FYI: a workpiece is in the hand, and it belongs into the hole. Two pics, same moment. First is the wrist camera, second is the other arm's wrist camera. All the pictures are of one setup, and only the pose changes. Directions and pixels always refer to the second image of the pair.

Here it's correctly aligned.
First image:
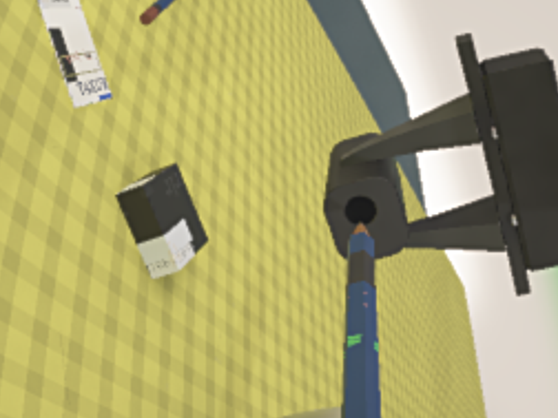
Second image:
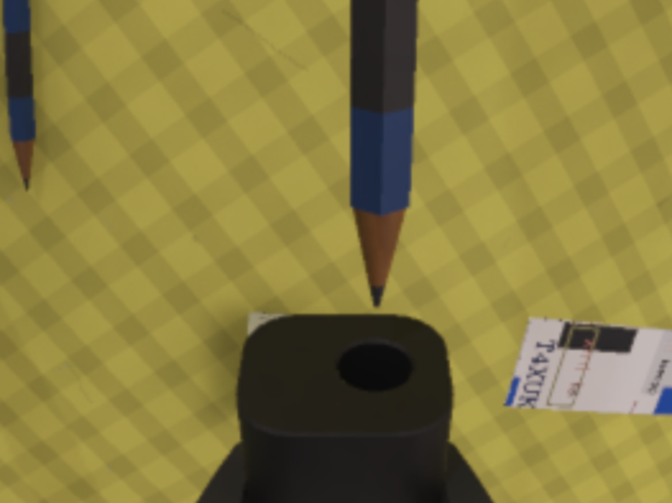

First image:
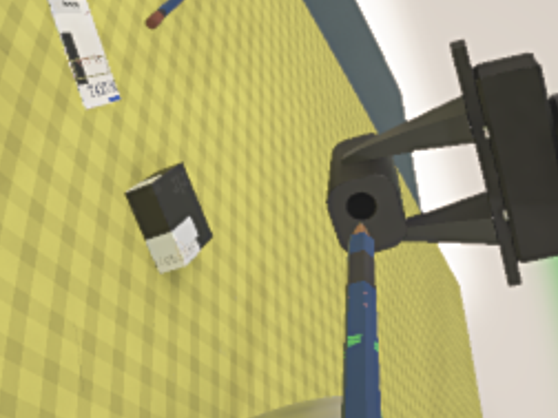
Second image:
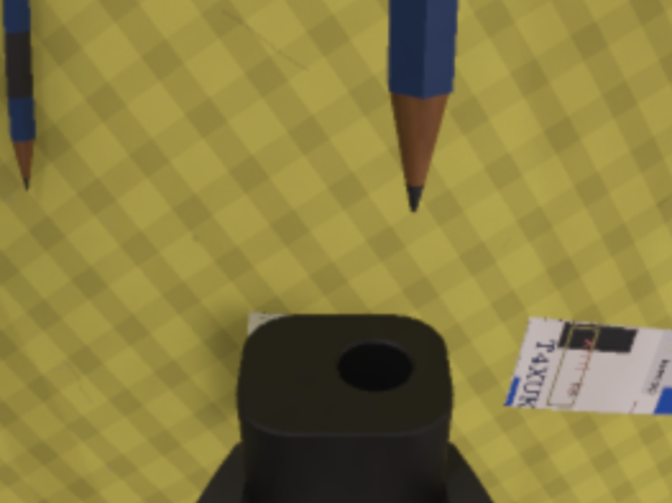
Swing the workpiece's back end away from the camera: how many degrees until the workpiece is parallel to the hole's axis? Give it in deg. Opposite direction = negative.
0
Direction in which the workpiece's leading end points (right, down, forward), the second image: [0.00, 0.84, 0.54]
